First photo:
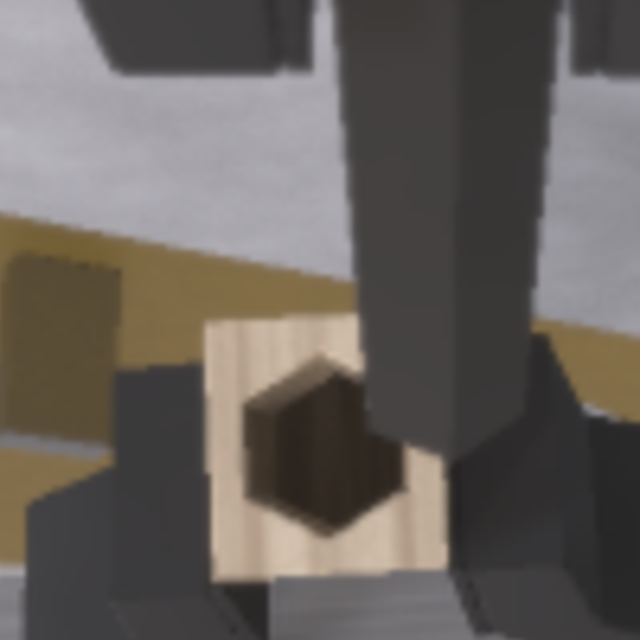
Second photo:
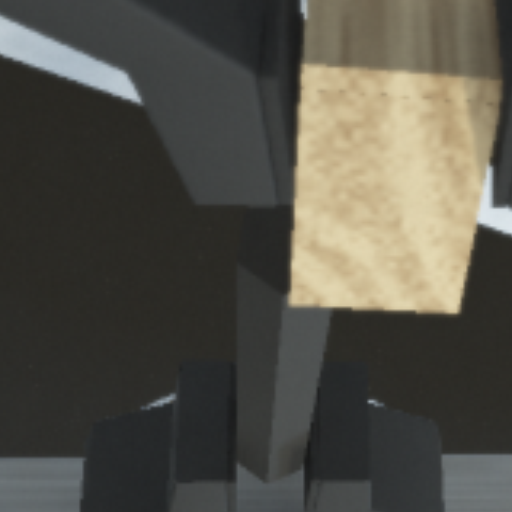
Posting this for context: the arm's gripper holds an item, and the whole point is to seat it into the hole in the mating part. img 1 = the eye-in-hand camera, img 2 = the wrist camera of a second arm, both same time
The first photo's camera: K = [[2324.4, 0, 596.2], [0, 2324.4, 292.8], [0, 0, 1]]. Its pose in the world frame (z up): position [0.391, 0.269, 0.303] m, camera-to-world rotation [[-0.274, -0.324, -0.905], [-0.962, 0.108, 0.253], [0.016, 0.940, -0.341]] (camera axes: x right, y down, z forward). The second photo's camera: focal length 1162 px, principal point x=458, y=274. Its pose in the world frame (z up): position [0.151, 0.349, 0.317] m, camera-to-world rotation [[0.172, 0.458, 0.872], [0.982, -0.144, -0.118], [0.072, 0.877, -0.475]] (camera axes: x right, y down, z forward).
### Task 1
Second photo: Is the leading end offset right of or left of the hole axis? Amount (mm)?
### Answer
8 mm left

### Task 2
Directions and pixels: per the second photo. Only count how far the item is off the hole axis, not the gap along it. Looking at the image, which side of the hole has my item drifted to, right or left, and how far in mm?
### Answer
Left, 8 mm

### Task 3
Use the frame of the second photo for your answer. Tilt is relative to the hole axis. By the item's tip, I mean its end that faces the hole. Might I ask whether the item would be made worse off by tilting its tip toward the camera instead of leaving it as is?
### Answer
Yes

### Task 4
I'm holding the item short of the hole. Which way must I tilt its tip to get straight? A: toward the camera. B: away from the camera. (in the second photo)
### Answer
B

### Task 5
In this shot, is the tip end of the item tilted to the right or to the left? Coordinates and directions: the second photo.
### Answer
It's tilted to the right.

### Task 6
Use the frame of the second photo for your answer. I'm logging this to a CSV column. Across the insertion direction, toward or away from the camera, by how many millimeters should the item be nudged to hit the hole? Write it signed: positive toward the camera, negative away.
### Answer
3

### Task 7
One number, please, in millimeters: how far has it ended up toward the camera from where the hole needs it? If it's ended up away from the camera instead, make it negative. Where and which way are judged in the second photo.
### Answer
-3 mm

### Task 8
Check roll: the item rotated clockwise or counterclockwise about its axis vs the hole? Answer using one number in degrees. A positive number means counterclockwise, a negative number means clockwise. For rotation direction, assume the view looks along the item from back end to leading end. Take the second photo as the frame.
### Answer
4

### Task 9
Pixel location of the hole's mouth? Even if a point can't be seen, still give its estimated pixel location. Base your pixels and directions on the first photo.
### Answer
x=325, y=444

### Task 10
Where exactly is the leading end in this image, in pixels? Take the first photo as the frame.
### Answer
x=441, y=379

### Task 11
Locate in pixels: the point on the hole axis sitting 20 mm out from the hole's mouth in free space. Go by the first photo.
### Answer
x=306, y=436

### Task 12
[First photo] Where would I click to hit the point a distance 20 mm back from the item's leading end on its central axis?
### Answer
x=441, y=255

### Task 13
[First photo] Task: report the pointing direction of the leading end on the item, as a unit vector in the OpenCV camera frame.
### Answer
[-0.06, 0.40, 0.91]

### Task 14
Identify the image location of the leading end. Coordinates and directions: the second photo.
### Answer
x=291, y=243

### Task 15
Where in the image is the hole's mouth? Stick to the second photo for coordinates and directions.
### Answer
x=374, y=243

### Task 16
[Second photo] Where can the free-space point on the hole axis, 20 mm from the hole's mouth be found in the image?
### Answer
x=358, y=370

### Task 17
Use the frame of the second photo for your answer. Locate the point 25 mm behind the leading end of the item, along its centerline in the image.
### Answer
x=282, y=334

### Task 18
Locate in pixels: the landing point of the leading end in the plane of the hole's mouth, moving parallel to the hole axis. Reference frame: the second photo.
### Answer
x=292, y=211

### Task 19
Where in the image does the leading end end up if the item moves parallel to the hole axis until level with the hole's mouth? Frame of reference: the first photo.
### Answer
x=441, y=383
